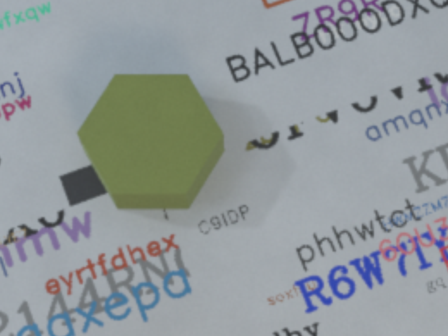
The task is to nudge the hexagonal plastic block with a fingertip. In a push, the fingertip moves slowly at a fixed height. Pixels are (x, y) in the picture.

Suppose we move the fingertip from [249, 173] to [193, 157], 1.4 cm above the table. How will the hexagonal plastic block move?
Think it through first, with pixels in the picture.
In the picture, it goes mostly left.
The center of mass is at [152, 142].
The push's line passes through the center of mass.
Pushing left, through the center of mass, slides it with almost no turn.
Answer: It slides along with almost no turn.
